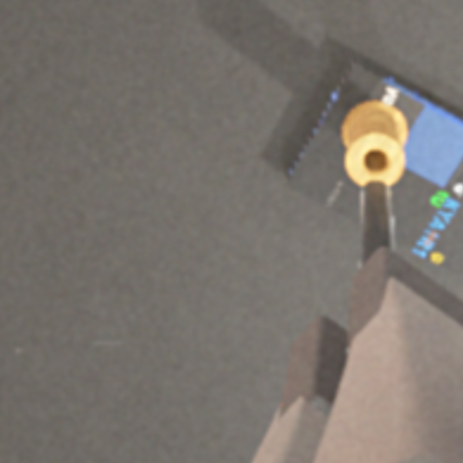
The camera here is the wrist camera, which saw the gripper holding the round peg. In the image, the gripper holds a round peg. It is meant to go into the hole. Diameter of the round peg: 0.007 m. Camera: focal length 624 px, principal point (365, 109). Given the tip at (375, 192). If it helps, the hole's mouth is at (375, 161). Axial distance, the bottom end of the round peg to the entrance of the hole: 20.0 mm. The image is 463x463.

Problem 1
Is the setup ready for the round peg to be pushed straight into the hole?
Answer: Yes. It's lined up and straight, so push it straight in.
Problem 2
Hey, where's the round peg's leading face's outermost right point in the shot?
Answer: (390, 191)
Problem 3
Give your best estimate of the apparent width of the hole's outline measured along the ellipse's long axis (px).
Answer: 26 px
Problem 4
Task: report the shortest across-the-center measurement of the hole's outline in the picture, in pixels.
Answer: 25 px
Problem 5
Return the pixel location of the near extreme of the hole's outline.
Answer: (375, 149)
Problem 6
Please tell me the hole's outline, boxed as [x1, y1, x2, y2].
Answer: [362, 149, 388, 173]
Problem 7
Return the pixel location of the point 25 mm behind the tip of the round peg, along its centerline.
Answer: (377, 241)
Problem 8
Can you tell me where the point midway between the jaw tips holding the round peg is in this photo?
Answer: (382, 328)
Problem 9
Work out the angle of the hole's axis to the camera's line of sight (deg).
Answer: 21.5°
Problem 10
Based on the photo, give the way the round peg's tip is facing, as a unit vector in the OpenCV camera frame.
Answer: [0.00, -0.28, 0.96]
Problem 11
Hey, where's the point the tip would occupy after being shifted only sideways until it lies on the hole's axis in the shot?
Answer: (376, 191)
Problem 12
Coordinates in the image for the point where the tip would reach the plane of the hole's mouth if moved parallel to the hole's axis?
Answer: (375, 161)
